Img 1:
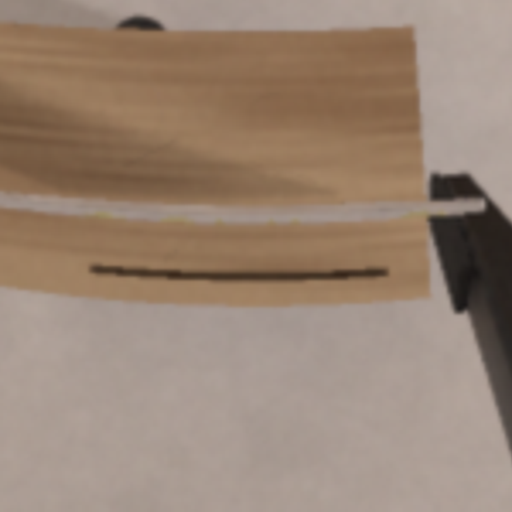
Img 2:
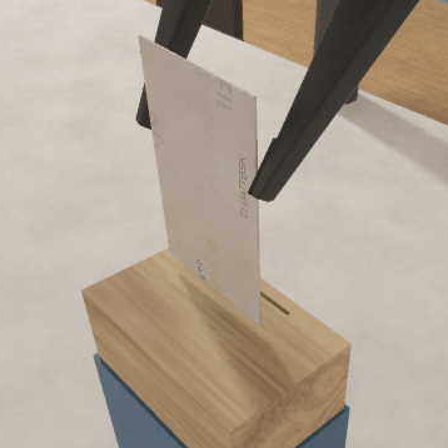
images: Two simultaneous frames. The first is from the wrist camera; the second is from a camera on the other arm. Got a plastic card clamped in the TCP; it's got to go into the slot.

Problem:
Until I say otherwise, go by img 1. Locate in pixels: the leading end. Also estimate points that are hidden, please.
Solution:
(234, 208)

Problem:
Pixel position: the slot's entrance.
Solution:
(237, 276)

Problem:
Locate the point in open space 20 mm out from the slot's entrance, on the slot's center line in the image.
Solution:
(228, 289)

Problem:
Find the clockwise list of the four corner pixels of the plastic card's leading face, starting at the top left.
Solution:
(95, 199), (377, 202), (377, 206), (95, 204)

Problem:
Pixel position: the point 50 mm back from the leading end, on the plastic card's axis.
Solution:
(197, 211)

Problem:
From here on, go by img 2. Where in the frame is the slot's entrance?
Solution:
(241, 278)

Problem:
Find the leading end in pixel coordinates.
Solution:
(212, 286)

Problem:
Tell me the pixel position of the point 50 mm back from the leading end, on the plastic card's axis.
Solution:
(202, 172)

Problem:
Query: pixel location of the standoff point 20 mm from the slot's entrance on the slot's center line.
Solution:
(239, 237)

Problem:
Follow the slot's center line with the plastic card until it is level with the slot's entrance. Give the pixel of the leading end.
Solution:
(213, 294)

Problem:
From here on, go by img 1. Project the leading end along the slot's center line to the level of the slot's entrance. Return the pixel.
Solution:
(235, 207)

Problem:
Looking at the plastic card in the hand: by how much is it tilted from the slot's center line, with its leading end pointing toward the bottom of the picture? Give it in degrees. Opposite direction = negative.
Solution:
1

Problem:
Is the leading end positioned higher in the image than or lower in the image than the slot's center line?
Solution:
Higher

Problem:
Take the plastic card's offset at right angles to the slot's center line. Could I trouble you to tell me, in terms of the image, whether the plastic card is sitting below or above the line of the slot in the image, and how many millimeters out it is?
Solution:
Above, 13.7 mm

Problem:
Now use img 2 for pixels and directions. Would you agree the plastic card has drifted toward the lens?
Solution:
Yes
